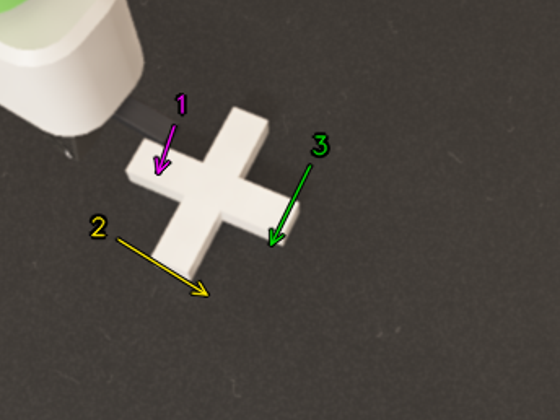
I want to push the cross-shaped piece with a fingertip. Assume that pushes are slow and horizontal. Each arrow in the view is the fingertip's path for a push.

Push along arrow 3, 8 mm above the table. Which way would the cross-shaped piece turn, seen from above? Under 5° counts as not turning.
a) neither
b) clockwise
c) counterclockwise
b
